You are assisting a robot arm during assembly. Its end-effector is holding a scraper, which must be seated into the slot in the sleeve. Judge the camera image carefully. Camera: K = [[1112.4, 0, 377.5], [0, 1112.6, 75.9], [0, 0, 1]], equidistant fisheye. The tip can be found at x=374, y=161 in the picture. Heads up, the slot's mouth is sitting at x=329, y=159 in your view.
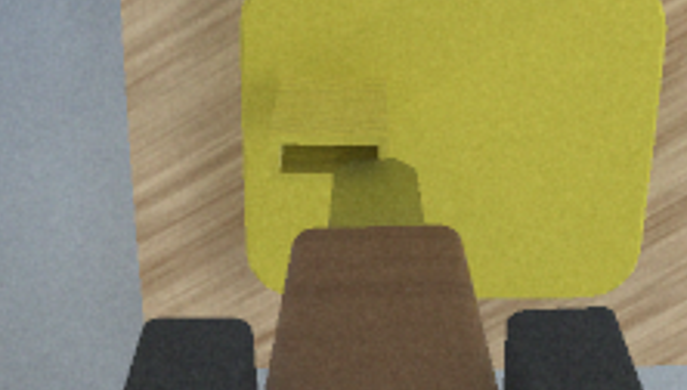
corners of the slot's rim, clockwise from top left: x=278, y=144, x=379, y=145, x=378, y=174, x=279, y=172
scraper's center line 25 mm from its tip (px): x=376, y=207
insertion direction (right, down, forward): [-0.01, -0.34, 0.94]
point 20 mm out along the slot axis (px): x=325, y=214
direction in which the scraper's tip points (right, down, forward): [-0.01, -0.19, 0.98]
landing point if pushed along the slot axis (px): x=374, y=159
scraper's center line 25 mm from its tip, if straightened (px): x=376, y=232
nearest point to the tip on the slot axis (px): x=328, y=160
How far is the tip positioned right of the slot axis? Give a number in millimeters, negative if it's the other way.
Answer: +7.5
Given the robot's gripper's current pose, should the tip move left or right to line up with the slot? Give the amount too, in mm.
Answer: 7.5 mm left
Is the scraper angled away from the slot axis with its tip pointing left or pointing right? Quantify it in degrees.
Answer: 0°
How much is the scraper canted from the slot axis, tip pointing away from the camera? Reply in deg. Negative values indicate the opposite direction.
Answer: +9
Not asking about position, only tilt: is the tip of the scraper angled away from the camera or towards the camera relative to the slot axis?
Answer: away
